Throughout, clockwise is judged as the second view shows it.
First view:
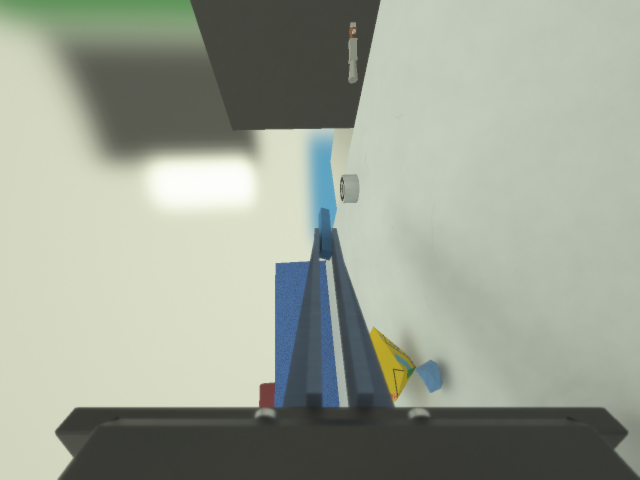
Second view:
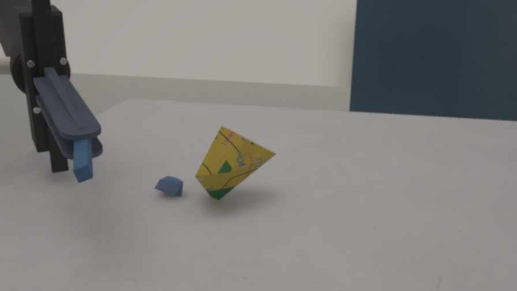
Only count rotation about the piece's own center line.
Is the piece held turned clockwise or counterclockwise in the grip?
counterclockwise
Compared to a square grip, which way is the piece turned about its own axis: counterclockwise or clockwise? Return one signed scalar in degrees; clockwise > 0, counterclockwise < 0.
-17
